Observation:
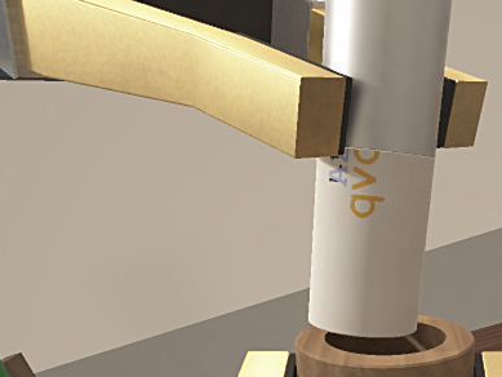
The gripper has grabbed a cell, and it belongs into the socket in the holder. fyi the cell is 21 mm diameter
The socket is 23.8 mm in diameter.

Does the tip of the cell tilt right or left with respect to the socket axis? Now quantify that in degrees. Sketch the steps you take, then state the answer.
Tip at (362, 325)
50 mm back along its center line: (386, 37)
If it were straight, that would be at (356, 32)
The difference has a component of 30.0 px right
At about 5.97 px/mm, that's 30.0 / 5.97 = 5.0 mm
Its tail end leans asin(5.0 / 50) = 6° that way, so its tip points left
So: Left, 6°
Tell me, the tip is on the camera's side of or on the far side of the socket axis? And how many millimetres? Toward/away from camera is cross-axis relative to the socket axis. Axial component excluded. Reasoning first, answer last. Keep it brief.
Tip at (362, 325), socket at (385, 335)
Gap along the axis ≈ 2.0 mm
Pushed straight in, it lands at (362, 335)
Its miss has a component of 0.7 px away from the camera
Scale that way ≈ 1.5 px/mm
Offset = 0.7 / 1.5 = 0.5 mm
So: Far side, 0.5 mm
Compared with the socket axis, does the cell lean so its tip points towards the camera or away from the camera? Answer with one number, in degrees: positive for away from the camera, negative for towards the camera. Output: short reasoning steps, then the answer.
If it were straight, the cell would be seen about 74° from end-on
It's seen about 77° from end-on
Its tail end leans 77 - 74 = 3° away from the camera, so its tip points towards the camera
So: -3
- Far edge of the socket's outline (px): (384, 319)
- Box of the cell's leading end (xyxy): [308, 313, 416, 339]
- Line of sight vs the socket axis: 73°
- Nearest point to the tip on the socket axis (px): (385, 325)
